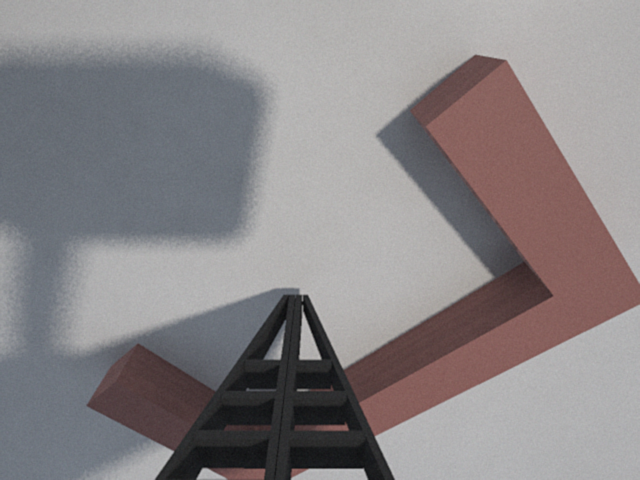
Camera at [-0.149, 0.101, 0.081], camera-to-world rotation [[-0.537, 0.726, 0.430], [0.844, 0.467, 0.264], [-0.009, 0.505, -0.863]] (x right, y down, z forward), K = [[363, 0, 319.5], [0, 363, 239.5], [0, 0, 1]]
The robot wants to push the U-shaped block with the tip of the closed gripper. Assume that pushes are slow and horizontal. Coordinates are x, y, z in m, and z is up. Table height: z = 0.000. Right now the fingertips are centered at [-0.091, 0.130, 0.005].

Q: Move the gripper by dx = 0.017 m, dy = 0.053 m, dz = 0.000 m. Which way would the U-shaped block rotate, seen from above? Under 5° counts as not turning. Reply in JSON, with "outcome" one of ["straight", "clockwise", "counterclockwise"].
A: {"outcome": "straight"}
